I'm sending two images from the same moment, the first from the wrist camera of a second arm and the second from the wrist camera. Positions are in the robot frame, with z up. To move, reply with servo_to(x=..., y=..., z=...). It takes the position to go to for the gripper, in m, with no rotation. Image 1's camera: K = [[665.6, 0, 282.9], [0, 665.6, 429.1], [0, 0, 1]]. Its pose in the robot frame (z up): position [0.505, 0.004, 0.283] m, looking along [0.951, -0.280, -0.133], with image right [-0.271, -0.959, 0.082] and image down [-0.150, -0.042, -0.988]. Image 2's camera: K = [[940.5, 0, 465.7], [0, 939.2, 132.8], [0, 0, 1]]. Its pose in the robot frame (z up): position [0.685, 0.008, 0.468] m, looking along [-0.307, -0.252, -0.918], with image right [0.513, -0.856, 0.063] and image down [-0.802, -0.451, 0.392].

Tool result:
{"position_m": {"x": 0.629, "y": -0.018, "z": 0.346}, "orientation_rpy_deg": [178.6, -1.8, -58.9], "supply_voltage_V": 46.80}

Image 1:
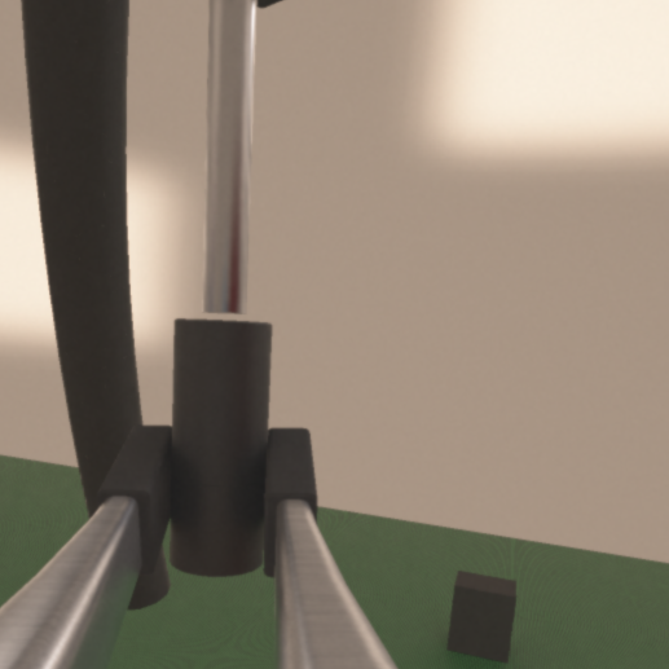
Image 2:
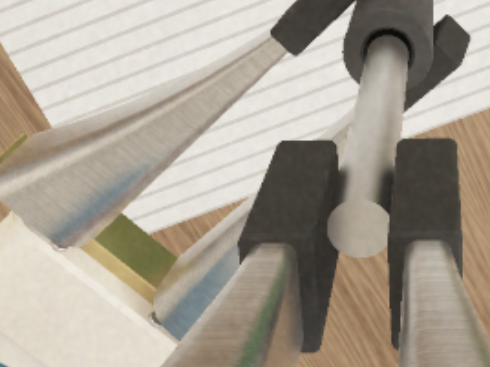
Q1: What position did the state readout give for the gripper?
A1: {"x": 0.629, "y": -0.018, "z": 0.346}
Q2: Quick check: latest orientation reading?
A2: [178.6, -1.8, -58.9]
